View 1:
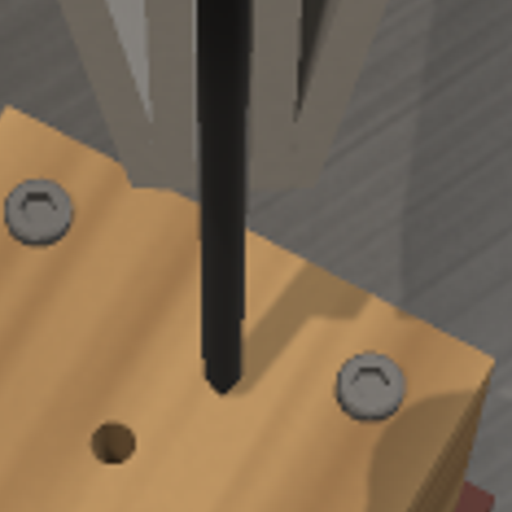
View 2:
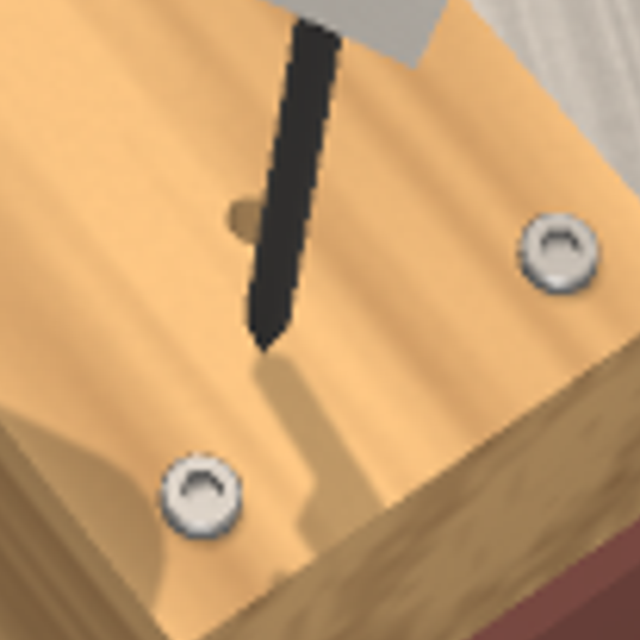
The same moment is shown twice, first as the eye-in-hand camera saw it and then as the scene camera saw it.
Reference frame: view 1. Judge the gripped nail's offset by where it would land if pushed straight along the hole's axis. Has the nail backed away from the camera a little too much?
Yes
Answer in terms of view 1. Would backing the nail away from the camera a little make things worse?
Yes
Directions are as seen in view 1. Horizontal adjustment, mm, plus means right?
-6.6 mm
